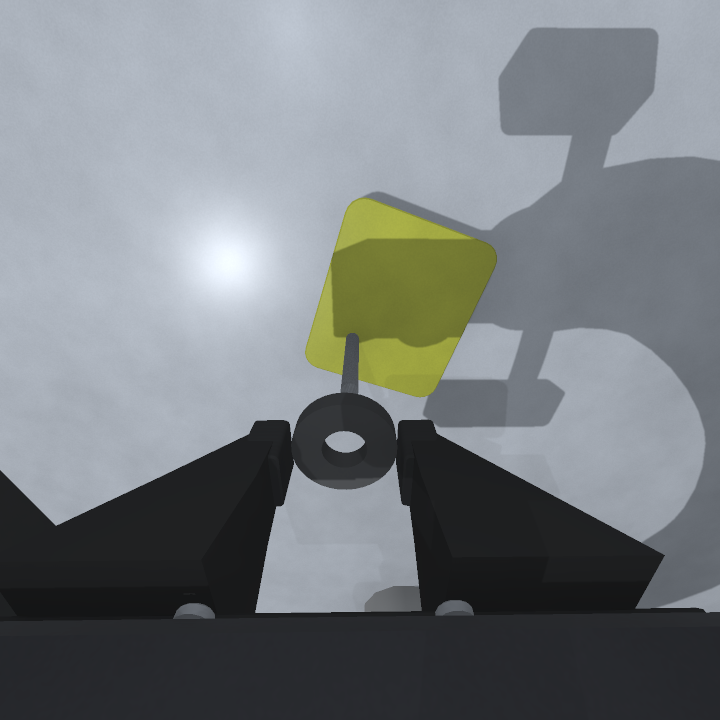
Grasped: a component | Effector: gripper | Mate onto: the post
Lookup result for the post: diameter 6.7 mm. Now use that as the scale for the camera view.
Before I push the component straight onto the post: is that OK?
Yes. It's lined up and straight, so guide it straight on.
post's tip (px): [349, 391]
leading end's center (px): [345, 435]
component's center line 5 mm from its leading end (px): [344, 446]
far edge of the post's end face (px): [349, 399]
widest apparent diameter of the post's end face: 18 px
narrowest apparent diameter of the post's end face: 15 px
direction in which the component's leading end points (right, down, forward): [-0.02, -0.42, 0.91]
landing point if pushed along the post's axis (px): [348, 391]
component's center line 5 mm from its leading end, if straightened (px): [344, 446]
